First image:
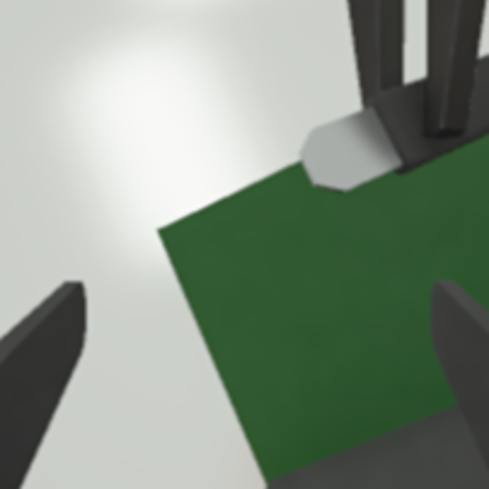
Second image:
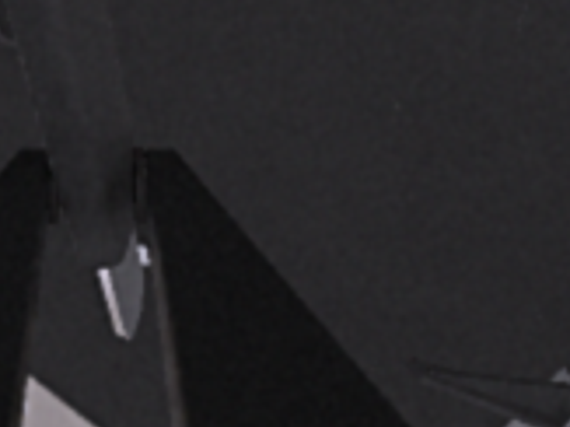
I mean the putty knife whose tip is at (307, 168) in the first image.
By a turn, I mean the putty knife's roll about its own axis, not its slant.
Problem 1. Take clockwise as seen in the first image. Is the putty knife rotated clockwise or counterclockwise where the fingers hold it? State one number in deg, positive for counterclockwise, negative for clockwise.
16

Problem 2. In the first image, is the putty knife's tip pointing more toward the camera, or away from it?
toward

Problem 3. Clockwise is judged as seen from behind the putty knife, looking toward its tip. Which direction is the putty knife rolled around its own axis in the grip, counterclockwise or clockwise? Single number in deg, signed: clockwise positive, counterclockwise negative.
16
